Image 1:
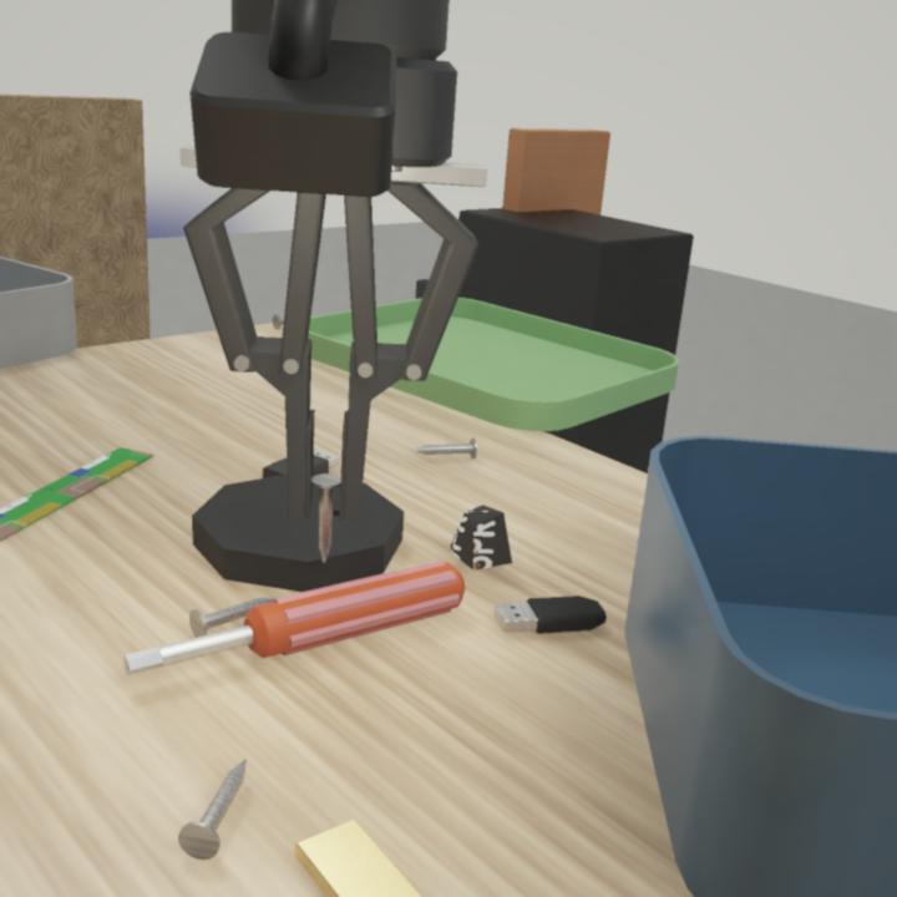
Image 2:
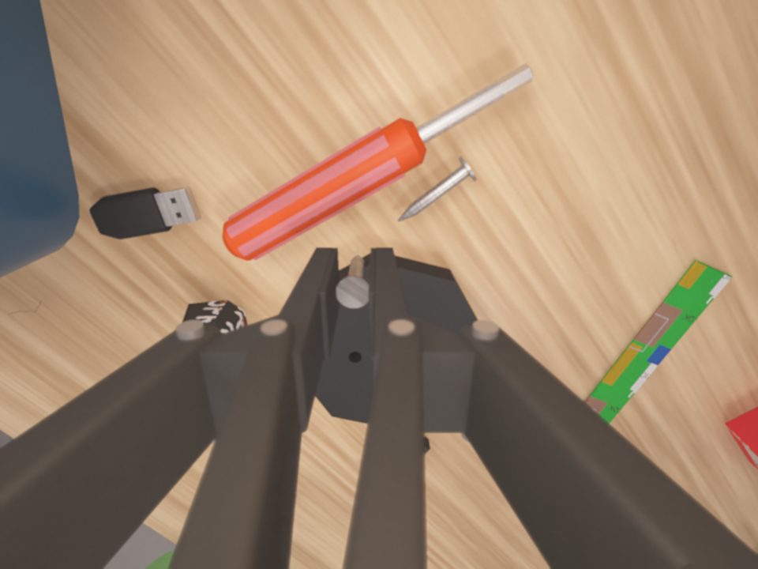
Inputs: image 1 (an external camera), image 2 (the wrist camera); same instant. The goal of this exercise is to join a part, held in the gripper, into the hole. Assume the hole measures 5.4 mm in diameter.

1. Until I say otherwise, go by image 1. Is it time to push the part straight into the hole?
No. Move the part 3.7 mm right and 44.3 mm away from the camera. Then push it straight in.
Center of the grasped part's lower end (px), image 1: x=324, y=562
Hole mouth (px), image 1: x=336, y=513
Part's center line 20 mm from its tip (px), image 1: x=325, y=509
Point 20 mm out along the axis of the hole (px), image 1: x=337, y=465
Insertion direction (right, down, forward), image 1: [-0.07, 0.93, 0.35]
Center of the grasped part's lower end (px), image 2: x=358, y=255
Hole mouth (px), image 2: x=355, y=357
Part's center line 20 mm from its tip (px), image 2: x=355, y=277
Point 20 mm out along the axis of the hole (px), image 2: x=352, y=389
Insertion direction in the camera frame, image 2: [0.00, -0.41, 0.91]
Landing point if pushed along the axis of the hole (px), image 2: x=358, y=253
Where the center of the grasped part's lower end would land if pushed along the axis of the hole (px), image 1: x=323, y=566
